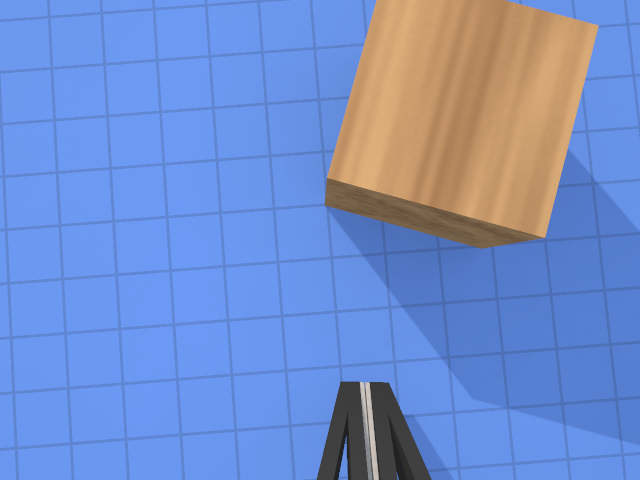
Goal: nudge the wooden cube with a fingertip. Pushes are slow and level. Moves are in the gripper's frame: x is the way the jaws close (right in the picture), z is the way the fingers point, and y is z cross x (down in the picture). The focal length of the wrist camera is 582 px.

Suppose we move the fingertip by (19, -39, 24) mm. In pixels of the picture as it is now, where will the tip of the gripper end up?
(456, 173)

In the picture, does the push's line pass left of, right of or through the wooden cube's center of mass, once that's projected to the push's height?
Right of it

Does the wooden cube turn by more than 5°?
Yes
